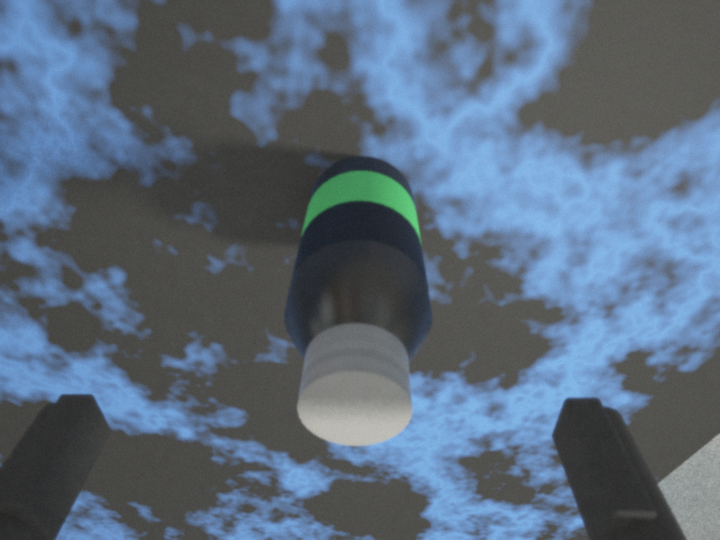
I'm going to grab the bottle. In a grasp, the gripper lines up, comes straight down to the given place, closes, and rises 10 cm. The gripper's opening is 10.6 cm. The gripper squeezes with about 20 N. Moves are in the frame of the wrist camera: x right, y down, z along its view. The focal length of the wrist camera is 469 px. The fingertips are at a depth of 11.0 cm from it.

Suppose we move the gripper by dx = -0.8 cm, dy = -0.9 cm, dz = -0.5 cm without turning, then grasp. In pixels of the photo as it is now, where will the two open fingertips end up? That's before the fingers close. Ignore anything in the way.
(57, 378) and (532, 381)

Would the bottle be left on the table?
Yes
